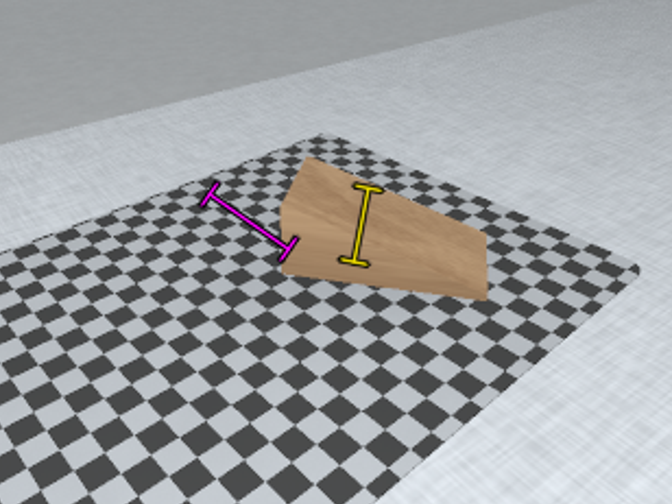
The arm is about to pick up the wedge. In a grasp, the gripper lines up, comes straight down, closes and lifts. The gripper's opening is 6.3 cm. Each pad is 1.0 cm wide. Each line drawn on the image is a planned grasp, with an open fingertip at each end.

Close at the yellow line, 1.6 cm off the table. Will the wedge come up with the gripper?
Yes.
